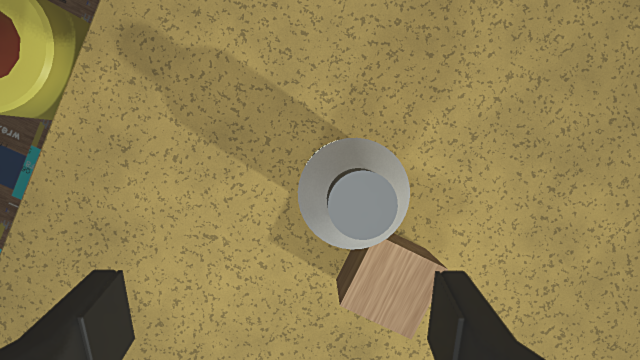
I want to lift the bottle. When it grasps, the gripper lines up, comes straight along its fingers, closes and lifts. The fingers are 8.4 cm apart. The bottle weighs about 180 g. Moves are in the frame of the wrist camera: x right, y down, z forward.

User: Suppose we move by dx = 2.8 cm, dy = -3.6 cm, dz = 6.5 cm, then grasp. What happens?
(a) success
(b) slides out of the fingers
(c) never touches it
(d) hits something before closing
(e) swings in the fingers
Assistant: a

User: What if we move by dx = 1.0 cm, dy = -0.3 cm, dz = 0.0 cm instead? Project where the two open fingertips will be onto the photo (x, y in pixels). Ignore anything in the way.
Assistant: [164, 292] and [465, 293]

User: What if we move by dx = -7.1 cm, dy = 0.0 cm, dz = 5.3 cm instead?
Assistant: [18, 264] and [223, 265]

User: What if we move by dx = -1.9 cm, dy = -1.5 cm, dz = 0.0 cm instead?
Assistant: [62, 250] and [364, 252]

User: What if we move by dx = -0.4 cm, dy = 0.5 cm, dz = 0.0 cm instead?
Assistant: [116, 323] and [417, 324]

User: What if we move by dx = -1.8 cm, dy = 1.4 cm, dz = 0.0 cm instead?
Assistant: [65, 355] and [366, 355]

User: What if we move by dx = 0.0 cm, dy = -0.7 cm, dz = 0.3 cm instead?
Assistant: [135, 278] and [427, 278]

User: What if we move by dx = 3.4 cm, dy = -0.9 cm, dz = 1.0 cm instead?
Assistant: [258, 265] and [532, 266]
